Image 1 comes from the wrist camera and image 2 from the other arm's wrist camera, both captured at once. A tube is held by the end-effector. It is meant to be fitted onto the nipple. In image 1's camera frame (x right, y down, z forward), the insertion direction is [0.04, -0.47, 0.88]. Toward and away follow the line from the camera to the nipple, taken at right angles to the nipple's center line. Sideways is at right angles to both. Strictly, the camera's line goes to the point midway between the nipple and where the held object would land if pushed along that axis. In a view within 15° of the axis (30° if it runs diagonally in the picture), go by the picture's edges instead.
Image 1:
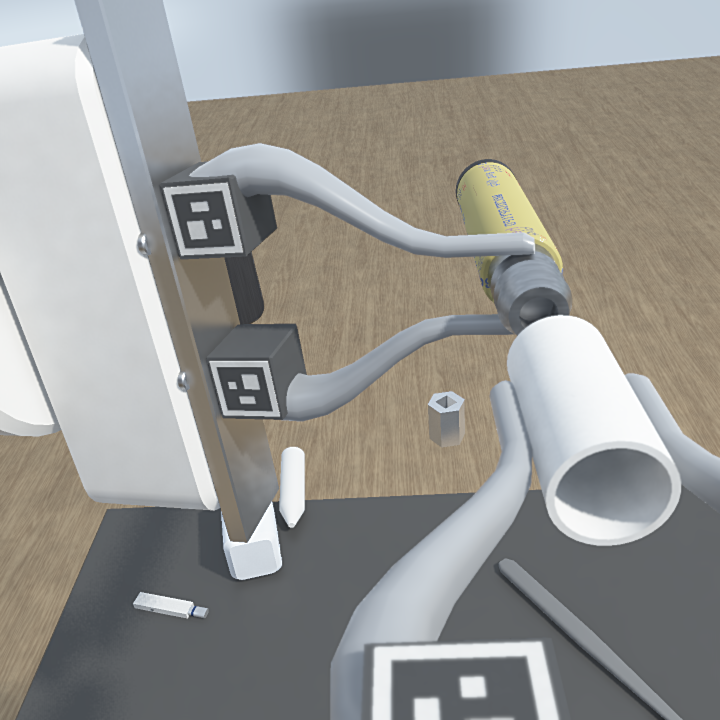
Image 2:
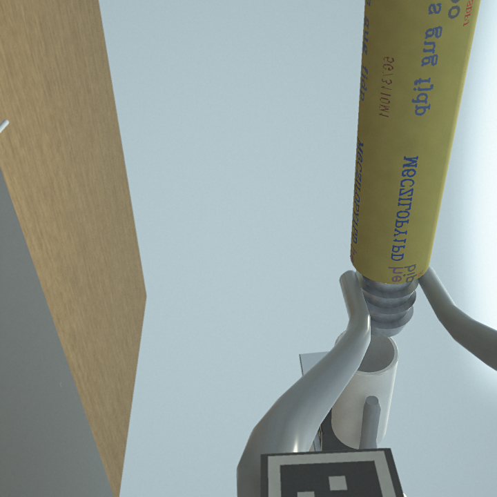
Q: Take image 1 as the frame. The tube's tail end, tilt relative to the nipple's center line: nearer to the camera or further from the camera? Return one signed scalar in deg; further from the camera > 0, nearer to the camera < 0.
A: 0
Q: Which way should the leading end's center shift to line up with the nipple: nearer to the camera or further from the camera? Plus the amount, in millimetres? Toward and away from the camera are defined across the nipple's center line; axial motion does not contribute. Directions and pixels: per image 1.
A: 3.1 mm nearer
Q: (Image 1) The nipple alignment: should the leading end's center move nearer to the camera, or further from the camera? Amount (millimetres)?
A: 3.1 mm nearer
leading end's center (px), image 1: [556, 359]
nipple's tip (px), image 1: [538, 315]
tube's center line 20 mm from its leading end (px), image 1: [581, 420]
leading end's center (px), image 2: [366, 349]
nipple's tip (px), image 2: [381, 320]
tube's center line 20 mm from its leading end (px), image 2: [361, 391]
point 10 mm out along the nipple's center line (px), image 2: [378, 344]
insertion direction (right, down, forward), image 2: [-0.09, -0.76, -0.64]
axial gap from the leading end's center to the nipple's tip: 12.6 mm
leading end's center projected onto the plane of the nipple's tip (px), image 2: [369, 318]
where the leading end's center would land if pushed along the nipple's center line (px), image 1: [543, 328]
